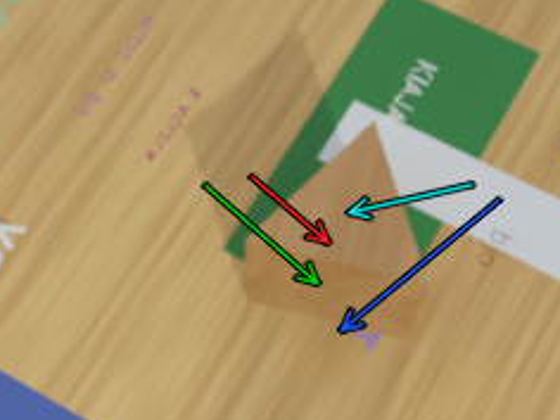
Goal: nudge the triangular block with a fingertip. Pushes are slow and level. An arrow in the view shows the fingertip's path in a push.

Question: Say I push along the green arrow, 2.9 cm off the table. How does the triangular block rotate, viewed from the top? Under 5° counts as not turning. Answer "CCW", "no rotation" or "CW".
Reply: CCW
